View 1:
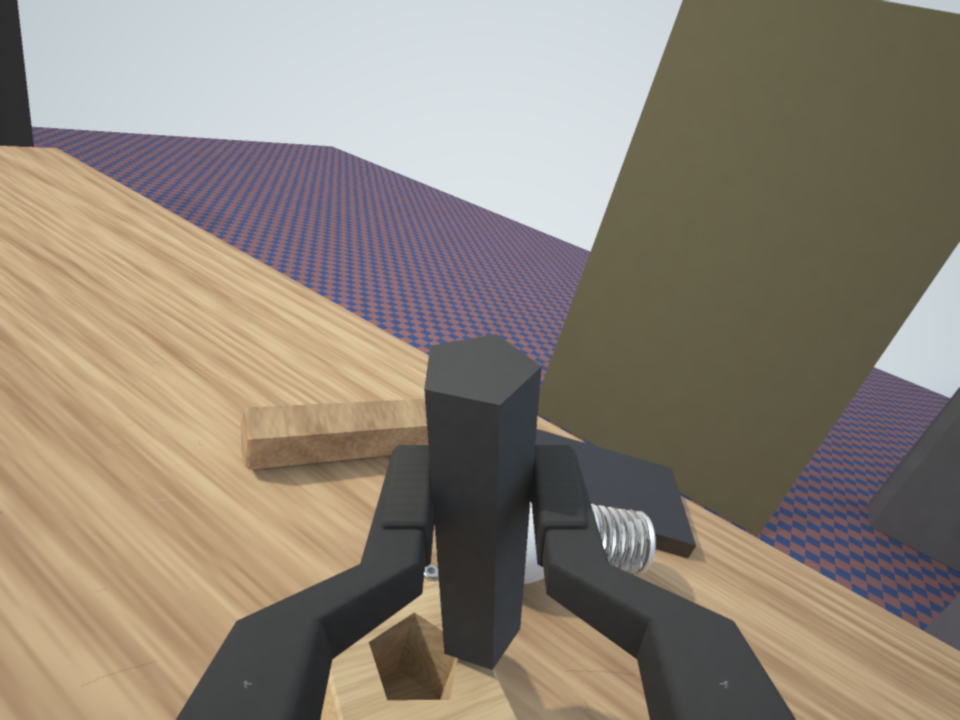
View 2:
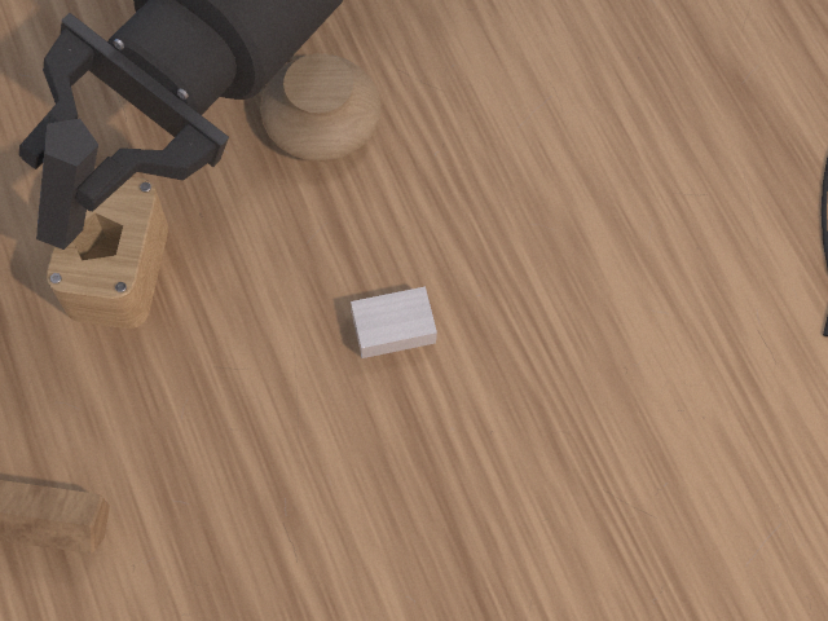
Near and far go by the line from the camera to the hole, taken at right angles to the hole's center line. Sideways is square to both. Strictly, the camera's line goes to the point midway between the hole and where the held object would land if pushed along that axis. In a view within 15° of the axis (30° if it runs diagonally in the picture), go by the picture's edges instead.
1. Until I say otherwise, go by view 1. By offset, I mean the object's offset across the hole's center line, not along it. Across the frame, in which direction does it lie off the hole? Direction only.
right
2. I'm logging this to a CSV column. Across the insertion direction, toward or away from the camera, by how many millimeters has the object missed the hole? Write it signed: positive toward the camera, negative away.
-12
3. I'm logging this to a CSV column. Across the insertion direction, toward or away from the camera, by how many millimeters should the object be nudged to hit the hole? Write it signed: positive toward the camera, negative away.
12
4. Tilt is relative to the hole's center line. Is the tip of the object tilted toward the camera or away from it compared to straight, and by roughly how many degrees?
Away from the camera, 11.4°
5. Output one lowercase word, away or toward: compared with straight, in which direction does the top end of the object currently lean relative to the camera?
toward
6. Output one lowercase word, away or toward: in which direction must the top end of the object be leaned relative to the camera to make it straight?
away
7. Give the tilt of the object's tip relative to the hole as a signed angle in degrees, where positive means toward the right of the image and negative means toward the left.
+12.0°
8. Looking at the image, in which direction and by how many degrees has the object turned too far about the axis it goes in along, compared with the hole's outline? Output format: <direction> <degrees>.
clockwise 26.1
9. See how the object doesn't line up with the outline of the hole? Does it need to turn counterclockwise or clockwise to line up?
counterclockwise
